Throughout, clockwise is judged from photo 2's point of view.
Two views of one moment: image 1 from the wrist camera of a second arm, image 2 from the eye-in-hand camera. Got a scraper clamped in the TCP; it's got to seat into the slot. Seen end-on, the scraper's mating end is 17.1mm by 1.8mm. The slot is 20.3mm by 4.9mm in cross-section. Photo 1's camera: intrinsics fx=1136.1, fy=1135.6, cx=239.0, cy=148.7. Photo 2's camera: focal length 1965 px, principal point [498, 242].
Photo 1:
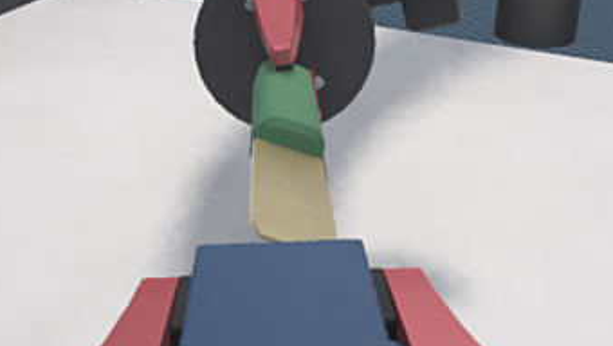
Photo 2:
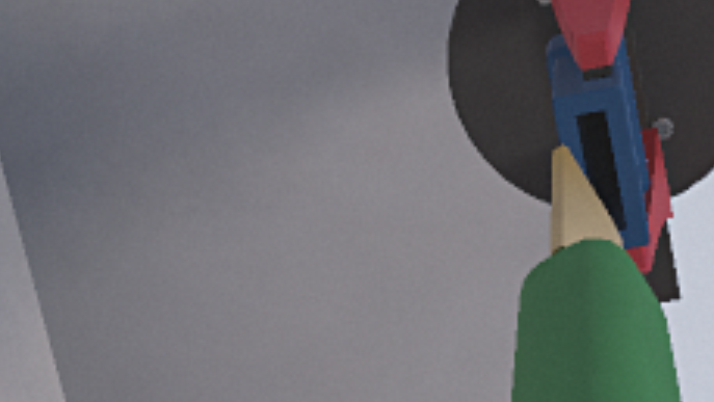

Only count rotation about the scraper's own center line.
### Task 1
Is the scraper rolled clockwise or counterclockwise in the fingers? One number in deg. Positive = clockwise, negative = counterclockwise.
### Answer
-28
